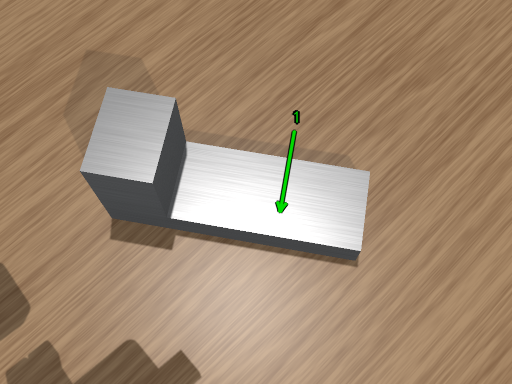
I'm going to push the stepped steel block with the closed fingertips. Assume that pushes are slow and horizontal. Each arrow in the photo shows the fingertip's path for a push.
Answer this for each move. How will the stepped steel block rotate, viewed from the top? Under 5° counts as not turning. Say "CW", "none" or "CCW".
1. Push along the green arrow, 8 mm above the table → CW
